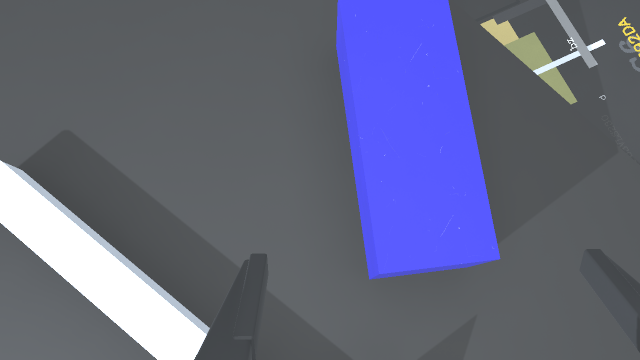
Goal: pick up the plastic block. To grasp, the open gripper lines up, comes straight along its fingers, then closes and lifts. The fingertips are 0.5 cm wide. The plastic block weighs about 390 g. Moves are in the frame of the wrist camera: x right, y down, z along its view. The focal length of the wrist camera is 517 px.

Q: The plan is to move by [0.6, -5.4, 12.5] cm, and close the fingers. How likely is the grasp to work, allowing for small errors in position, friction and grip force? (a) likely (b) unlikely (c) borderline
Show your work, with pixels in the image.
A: Open fingertips: [302, 125] and [473, 122]
Their height above the table: 2.8 cm
Way in: clear.
The fingers overlap it by 3.8 cm from their tips.
Width at the pads: 5.5 cm
Once gripped, the pads press on it head-on.
Weight: about 390 g
Center of mass: [405, 135]
The pads can hold that.
Answer: a

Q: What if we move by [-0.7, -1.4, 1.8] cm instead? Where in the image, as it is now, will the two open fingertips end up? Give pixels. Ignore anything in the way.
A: [251, 213] and [530, 209]
